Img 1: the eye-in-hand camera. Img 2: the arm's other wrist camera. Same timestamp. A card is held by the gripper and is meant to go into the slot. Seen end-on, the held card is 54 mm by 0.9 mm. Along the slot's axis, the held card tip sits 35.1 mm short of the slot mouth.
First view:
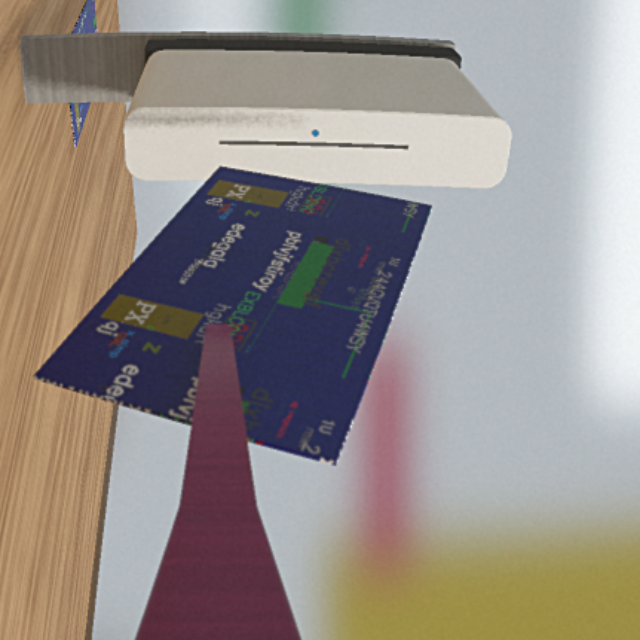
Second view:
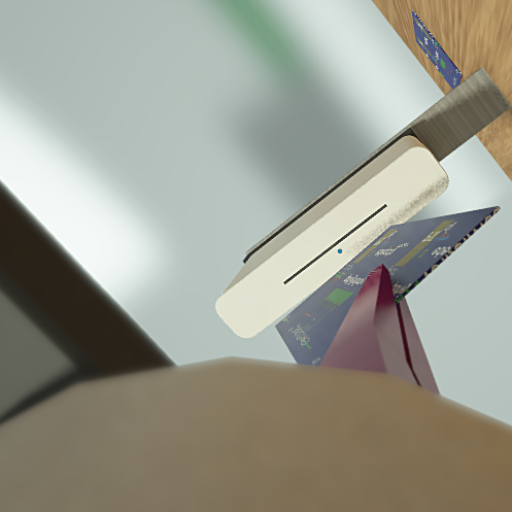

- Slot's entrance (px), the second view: [334, 244]
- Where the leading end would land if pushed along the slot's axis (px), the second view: [341, 248]
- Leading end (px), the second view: [335, 275]
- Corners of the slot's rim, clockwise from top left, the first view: [222, 140], [405, 145], [404, 149], [222, 144]
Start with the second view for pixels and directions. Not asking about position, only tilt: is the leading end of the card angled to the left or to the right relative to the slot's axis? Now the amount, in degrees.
Left, 10°
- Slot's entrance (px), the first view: [314, 144]
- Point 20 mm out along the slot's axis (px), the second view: [331, 258]
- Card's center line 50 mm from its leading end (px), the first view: [252, 297]
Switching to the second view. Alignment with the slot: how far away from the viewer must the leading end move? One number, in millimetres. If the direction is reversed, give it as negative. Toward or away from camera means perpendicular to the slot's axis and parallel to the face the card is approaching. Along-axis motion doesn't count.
-1
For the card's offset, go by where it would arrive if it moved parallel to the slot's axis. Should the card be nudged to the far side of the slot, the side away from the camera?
No
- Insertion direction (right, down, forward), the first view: [0.02, -0.54, 0.84]
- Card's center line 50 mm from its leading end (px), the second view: [368, 281]
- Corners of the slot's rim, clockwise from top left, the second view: [285, 280], [383, 205], [385, 207], [287, 283]
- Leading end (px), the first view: [323, 185]
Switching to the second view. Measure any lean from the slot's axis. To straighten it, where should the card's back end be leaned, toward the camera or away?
It should be leaned away from the camera.
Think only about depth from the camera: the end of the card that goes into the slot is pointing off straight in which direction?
Away from the camera
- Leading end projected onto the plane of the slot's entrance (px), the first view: [311, 134]
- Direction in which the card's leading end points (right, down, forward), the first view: [0.38, -0.55, 0.75]
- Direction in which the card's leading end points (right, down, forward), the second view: [-0.26, 0.06, 0.96]
